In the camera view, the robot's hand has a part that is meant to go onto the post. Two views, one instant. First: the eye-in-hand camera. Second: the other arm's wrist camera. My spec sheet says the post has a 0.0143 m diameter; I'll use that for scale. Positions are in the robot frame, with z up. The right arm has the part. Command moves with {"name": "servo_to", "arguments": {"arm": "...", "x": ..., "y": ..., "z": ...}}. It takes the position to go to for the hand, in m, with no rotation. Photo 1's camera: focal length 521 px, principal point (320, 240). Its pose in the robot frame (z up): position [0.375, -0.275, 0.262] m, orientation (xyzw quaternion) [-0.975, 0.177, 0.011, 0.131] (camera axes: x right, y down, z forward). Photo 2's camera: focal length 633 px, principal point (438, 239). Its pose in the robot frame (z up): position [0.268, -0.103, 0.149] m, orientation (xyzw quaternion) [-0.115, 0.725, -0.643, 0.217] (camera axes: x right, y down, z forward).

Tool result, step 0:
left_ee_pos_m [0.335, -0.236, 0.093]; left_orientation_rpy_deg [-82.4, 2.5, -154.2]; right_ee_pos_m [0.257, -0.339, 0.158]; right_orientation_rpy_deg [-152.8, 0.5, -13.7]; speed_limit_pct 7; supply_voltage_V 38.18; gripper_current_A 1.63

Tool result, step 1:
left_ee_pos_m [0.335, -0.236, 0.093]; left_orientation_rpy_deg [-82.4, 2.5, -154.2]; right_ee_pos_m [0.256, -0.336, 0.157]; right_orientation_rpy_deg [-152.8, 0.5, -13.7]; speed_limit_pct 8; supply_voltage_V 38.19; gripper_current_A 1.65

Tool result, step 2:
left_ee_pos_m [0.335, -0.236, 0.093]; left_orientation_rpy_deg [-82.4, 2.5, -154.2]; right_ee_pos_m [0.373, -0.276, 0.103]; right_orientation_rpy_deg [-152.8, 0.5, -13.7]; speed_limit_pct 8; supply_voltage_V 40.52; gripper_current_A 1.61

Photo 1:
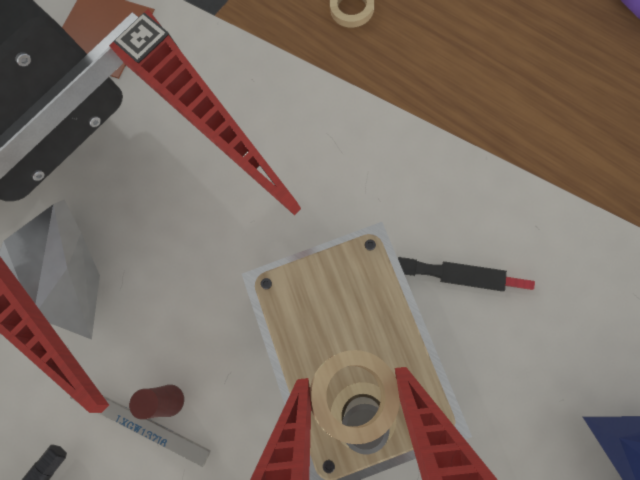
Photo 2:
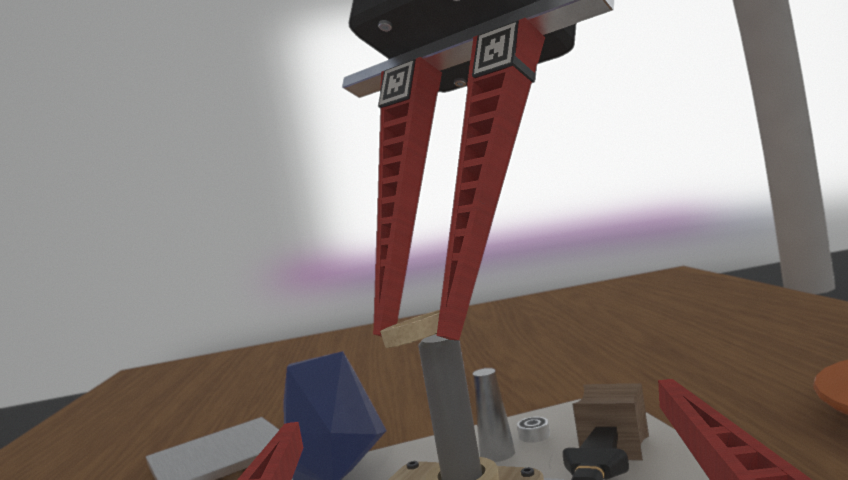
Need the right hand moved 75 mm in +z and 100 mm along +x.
{"name": "servo_to", "arguments": {"arm": "right", "x": 0.473, "y": -0.276, "z": 0.178}}

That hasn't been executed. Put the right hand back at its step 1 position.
{"name": "servo_to", "arguments": {"arm": "right", "x": 0.256, "y": -0.336, "z": 0.157}}

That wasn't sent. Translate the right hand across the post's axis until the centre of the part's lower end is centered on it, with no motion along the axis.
{"name": "servo_to", "arguments": {"arm": "right", "x": 0.373, "y": -0.286, "z": 0.103}}
